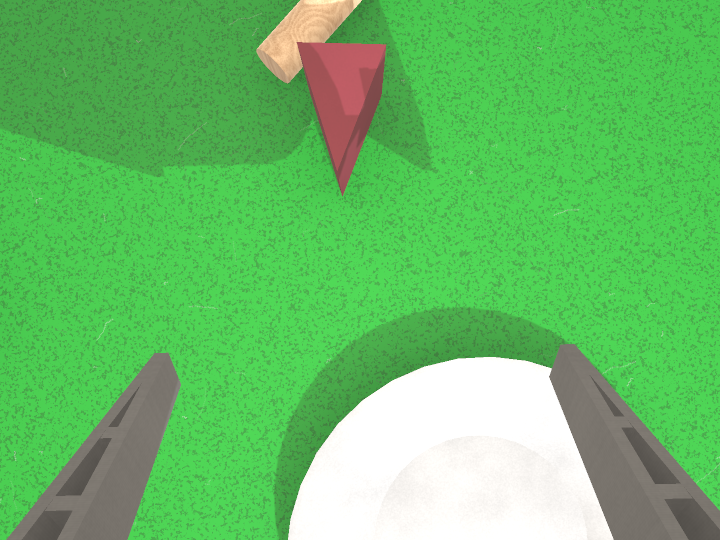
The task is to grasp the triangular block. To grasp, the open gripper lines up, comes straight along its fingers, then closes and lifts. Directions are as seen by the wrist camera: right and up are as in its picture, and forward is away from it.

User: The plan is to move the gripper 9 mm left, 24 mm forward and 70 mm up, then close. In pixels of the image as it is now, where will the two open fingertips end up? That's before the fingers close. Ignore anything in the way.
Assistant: [178, 147] and [497, 139]

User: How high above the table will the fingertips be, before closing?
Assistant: 50 mm

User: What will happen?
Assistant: The fingers miss it, and close on air.

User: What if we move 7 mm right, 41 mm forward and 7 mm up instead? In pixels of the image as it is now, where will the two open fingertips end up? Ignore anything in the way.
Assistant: [239, 325] and [526, 319]
